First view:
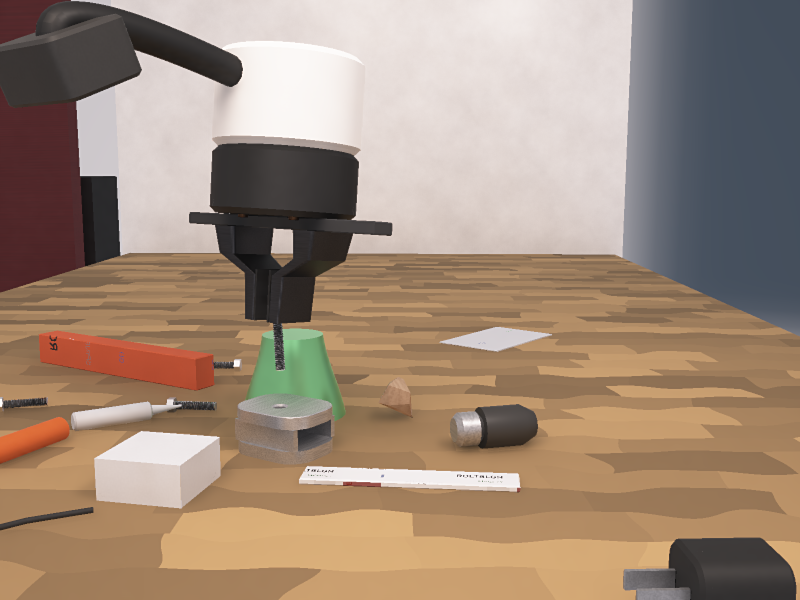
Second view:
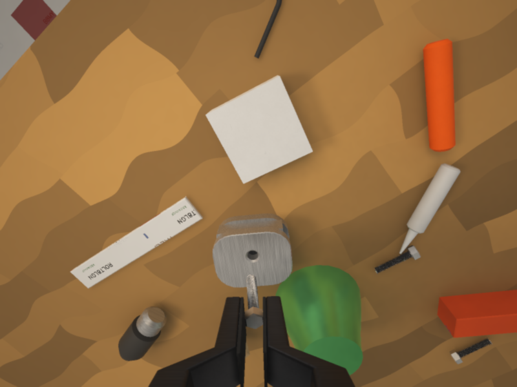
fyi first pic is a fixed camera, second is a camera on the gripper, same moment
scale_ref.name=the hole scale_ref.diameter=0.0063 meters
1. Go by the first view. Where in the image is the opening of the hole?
(279, 406)
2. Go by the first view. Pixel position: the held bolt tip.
(280, 369)
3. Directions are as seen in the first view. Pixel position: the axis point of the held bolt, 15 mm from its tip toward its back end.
(278, 339)
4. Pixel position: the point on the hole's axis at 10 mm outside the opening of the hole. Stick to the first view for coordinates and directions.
(279, 386)
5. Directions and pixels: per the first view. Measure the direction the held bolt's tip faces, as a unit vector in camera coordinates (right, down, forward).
[0.05, 0.99, 0.09]
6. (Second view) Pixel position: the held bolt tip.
(251, 278)
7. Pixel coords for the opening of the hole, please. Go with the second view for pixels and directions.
(252, 256)
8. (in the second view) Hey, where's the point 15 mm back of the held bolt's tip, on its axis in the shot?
(252, 299)
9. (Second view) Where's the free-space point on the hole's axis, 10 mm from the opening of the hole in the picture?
(252, 267)
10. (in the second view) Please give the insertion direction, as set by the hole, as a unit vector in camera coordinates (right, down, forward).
[0.01, -0.38, 0.92]
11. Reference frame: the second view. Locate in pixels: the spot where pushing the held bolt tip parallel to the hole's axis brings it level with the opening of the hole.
(252, 257)
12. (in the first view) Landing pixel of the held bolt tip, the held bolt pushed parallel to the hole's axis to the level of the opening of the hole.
(281, 405)
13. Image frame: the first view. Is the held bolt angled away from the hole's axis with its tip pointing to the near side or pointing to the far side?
near side
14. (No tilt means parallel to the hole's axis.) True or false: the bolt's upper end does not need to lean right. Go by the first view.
false
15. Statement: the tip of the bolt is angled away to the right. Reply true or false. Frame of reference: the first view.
true
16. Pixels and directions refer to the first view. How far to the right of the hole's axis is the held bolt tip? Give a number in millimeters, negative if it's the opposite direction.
0.7
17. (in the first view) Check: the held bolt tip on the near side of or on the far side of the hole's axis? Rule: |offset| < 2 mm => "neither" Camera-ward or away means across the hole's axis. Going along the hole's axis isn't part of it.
neither
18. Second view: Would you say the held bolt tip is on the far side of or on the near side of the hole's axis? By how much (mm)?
0.8 mm to the far side
